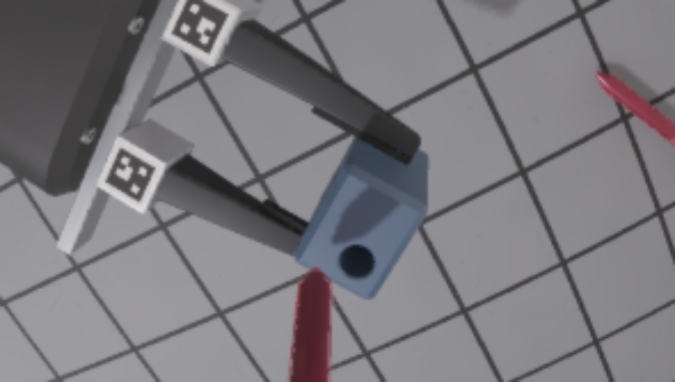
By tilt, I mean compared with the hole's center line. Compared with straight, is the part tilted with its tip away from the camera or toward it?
It's tilted with its tip toward the camera.
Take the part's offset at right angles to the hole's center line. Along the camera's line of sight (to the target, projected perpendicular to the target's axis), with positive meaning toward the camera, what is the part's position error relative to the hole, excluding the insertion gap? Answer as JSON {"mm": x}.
{"mm": -2}
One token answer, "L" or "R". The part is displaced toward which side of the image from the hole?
L
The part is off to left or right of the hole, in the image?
Left
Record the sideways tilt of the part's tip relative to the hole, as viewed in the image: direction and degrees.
Left, 9°
